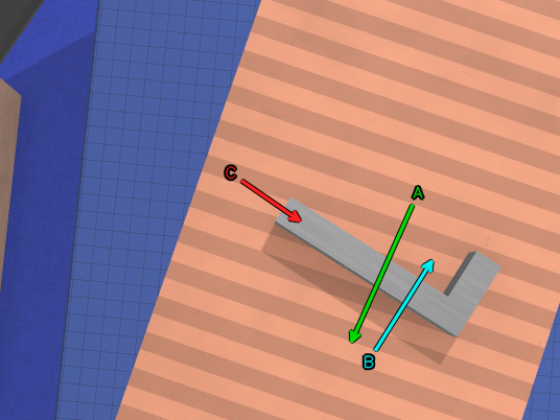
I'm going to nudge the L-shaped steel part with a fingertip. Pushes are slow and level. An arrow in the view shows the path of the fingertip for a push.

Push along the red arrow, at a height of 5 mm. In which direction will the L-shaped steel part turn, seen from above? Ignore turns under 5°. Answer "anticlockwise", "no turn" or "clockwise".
no turn
